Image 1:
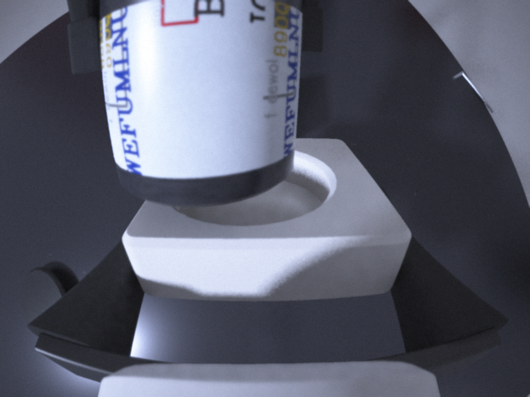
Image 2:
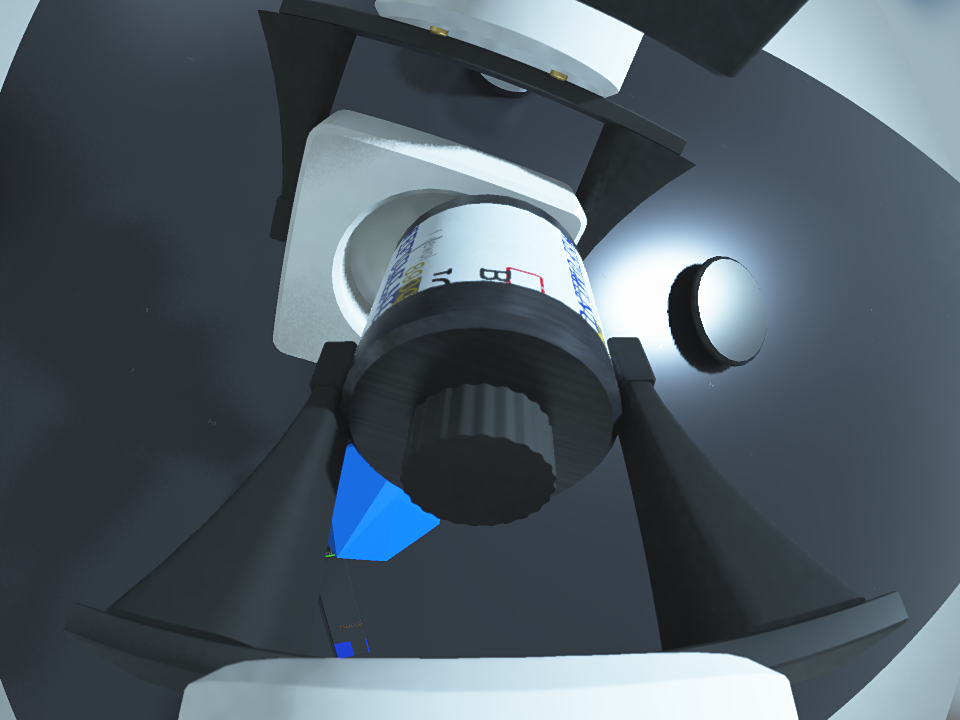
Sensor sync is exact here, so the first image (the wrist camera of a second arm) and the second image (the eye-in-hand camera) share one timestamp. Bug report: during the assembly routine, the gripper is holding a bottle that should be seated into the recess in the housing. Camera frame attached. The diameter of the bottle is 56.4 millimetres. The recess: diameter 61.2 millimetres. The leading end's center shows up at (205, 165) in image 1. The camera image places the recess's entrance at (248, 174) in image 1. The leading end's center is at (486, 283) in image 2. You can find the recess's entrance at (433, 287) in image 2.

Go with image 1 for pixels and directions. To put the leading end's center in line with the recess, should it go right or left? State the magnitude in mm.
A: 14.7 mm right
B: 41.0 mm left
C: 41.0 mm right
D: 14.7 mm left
A

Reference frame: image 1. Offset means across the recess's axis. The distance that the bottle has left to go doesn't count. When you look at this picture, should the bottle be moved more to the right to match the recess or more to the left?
right

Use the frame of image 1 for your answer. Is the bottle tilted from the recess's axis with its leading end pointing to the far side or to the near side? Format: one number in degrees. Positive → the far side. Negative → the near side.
0

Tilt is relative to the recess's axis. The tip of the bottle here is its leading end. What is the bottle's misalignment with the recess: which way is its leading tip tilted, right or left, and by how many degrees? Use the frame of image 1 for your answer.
Left, 2 degrees

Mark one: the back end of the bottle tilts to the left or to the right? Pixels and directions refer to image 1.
right

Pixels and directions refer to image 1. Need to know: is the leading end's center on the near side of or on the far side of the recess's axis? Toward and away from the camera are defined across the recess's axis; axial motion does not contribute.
Near side
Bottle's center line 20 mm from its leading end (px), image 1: (202, 104)
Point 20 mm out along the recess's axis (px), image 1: (246, 122)
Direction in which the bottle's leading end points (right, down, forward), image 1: [-0.02, 0.87, 0.49]
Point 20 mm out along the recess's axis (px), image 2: (428, 323)
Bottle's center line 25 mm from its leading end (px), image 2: (484, 334)
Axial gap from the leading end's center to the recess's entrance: 9.4 mm
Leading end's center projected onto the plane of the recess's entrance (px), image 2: (486, 268)
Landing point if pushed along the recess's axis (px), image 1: (208, 190)
